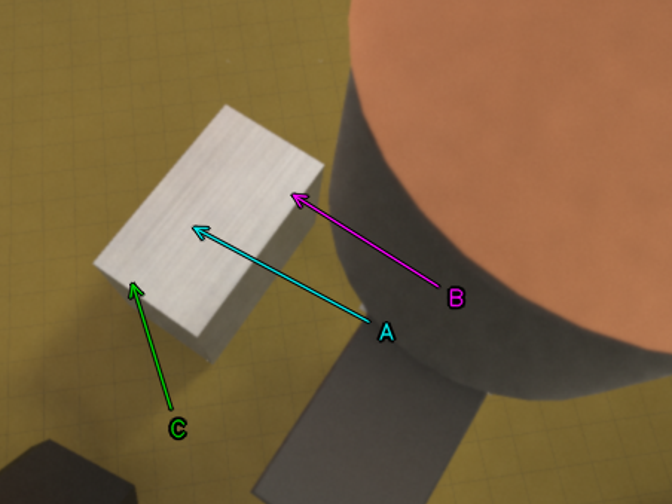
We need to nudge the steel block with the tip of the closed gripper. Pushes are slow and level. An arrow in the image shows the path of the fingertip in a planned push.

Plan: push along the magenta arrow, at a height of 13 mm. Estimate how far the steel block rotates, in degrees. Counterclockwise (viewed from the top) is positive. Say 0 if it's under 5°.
21
